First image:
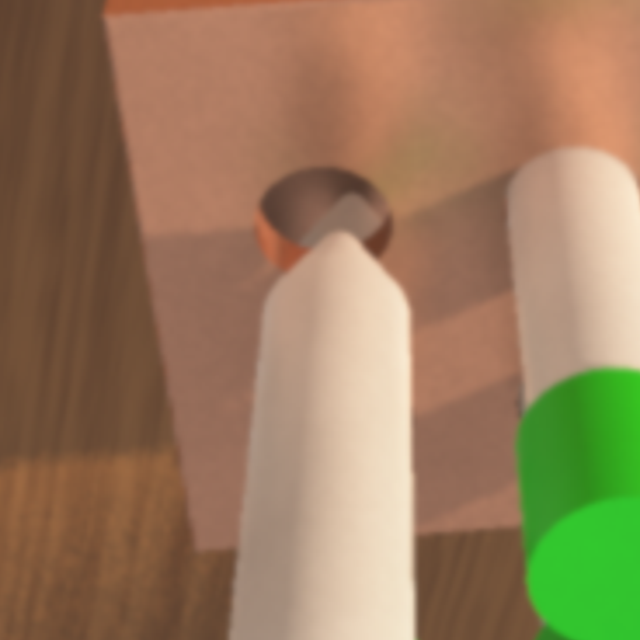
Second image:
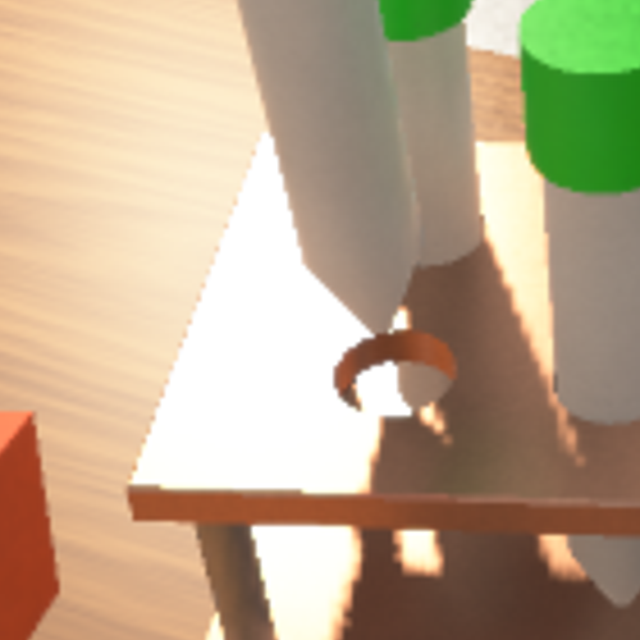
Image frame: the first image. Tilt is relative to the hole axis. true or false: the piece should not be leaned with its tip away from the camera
true

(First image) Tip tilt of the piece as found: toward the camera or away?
As found, the tip is tilted 3° away from the camera.

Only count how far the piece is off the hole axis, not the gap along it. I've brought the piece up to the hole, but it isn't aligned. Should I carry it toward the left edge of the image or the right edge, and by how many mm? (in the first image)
The left edge, 1 mm

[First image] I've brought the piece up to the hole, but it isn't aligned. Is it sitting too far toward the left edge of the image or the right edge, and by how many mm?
The right edge, 1 mm

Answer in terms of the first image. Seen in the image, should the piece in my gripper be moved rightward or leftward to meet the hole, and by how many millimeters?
Leftward, 1 mm

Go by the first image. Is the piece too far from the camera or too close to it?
Too close to the camera, by 1 mm.

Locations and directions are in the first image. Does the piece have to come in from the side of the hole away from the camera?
No
